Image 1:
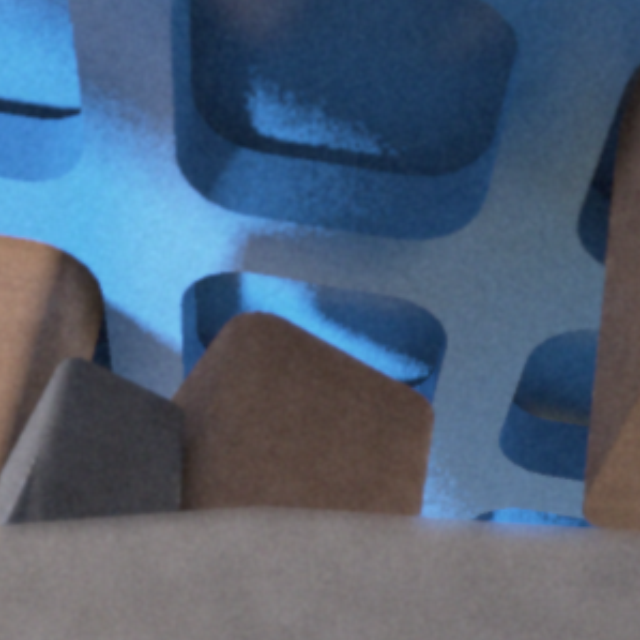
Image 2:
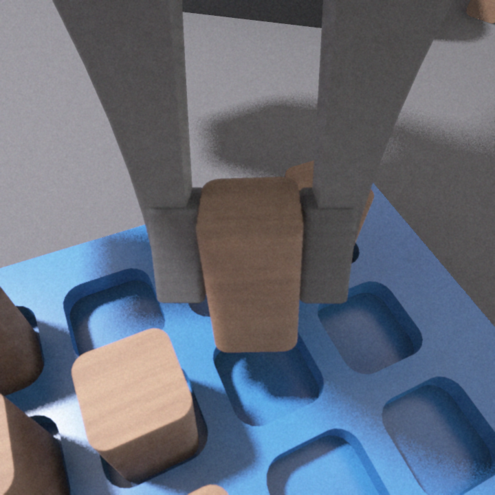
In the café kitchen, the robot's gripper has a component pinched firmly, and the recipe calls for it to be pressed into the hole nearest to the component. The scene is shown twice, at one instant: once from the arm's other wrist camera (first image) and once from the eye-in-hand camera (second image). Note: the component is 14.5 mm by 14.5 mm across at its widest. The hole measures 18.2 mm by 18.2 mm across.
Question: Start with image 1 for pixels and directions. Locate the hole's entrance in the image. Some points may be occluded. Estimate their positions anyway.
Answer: (308, 366)
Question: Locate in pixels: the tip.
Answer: (291, 423)
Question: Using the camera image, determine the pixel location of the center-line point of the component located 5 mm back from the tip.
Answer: (278, 481)
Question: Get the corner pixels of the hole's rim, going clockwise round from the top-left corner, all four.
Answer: (178, 262), (457, 306), (418, 454), (184, 416)
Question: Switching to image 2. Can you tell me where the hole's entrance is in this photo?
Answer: (267, 368)
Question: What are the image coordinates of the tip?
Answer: (255, 318)
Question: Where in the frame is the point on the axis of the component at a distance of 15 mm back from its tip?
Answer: (252, 259)
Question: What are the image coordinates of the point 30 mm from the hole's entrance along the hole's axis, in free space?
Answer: (286, 287)
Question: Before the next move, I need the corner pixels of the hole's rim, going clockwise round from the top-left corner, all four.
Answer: (205, 345), (287, 313), (332, 392), (244, 435)
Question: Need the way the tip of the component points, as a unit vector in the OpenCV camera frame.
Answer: [0.04, 0.73, 0.68]
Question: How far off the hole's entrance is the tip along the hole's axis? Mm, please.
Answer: 9.1 mm
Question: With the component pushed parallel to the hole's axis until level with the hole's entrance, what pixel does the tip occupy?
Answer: (252, 339)
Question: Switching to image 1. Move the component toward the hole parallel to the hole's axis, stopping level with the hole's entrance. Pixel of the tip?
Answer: (313, 307)
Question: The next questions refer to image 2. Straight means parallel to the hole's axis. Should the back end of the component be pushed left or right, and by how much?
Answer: Right, 7°
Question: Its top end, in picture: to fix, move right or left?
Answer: right
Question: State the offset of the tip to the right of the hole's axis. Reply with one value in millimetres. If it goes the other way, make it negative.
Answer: -3.9
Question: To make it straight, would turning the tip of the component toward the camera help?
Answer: No
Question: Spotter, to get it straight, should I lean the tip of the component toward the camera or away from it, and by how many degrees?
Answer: Away from the camera, 10°
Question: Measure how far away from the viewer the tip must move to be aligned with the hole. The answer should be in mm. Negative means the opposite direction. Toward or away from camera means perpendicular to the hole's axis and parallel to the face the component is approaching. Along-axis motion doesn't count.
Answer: -5.4
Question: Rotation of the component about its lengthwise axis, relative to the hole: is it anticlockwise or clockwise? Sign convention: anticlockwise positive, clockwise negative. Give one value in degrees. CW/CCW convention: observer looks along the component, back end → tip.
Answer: -25
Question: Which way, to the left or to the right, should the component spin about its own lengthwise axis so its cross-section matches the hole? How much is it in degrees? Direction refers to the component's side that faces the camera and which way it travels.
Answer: right, 25°
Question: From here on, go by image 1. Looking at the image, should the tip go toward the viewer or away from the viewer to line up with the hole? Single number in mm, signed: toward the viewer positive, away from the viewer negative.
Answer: -6.7
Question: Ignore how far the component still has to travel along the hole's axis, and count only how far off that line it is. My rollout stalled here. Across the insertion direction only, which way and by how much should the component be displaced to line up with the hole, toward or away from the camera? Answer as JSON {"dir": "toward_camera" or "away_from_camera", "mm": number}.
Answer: {"dir": "away_from_camera", "mm": 6.7}
